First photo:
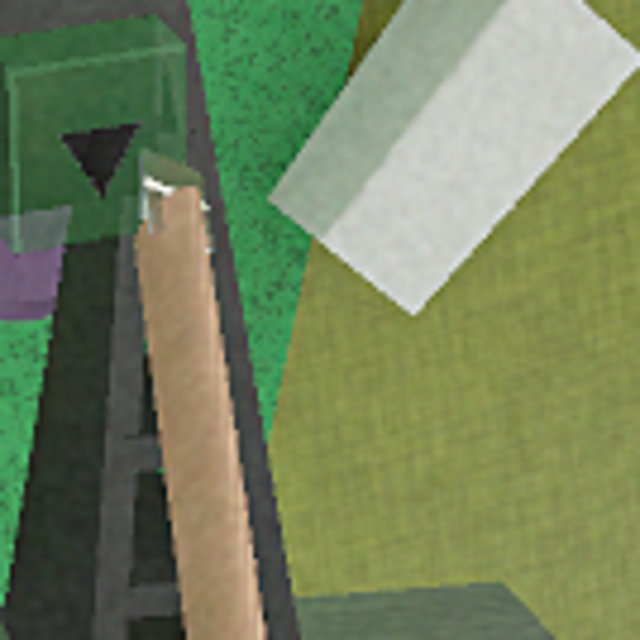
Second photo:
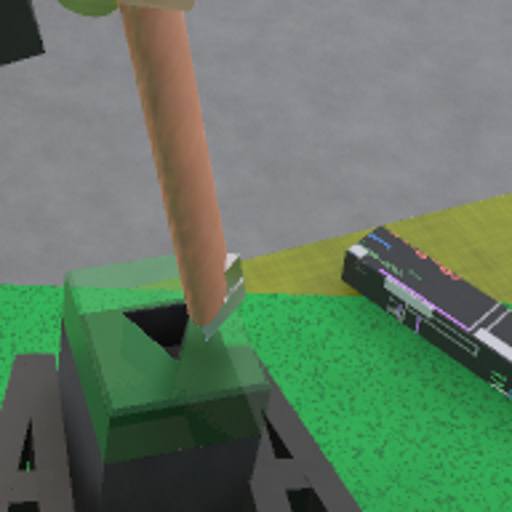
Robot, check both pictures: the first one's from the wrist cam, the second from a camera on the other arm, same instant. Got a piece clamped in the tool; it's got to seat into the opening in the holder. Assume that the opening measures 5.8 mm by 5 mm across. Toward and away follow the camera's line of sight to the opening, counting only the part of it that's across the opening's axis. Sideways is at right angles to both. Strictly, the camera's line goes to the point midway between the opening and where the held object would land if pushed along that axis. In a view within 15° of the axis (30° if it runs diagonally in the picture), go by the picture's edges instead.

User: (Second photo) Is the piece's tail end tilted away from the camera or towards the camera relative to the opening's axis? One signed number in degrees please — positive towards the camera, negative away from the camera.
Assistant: 19

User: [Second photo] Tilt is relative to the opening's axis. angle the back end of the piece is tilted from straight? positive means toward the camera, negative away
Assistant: +19°

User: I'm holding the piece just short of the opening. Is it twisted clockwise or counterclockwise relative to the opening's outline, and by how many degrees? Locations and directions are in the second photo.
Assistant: Clockwise, 29 degrees.

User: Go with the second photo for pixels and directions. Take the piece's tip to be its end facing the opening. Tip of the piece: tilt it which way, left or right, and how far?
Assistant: 8° to the left

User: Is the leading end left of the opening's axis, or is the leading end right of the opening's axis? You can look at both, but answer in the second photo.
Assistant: Right

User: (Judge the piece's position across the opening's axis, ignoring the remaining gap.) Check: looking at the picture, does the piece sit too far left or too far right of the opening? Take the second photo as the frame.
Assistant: Too far right

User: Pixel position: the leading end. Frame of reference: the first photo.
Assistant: (160, 172)

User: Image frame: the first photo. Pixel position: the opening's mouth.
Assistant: (101, 151)

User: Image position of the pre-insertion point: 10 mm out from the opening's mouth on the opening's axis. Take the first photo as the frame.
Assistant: (153, 210)

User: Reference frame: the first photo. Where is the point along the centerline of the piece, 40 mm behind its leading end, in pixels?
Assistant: (224, 630)

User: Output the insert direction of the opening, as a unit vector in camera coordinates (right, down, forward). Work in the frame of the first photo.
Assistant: [-0.30, -0.30, 0.91]

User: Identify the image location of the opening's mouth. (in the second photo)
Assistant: (164, 324)

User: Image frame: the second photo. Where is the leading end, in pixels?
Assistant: (212, 308)

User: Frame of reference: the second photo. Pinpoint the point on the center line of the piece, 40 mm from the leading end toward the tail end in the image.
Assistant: (159, 43)

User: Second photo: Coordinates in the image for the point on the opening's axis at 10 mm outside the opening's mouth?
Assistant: (176, 240)

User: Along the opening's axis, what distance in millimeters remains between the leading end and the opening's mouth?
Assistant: 2 mm

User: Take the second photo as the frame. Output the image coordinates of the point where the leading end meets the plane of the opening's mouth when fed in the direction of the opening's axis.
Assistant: (209, 329)

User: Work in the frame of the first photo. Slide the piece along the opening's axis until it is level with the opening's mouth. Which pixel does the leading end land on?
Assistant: (147, 158)

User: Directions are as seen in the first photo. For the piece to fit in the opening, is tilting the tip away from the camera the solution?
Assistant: Yes

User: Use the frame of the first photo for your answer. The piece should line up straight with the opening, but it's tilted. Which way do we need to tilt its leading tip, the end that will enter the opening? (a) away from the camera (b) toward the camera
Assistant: a
